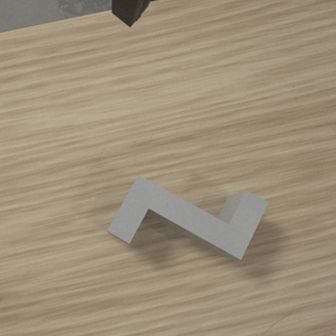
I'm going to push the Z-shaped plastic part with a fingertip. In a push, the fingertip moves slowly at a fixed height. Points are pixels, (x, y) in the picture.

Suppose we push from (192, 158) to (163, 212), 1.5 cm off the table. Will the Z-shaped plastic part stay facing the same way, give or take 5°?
No
